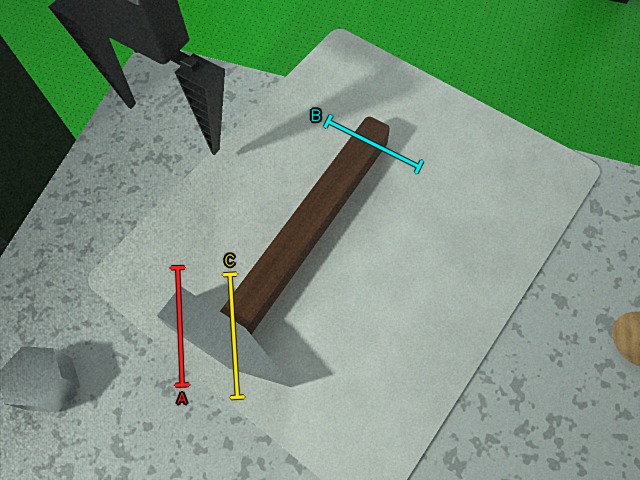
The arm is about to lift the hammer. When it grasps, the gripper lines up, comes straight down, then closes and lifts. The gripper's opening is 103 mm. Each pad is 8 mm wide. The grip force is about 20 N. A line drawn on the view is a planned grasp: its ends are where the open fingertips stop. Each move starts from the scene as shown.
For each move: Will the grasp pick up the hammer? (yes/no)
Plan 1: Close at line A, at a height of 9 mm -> no
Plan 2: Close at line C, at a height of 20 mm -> no
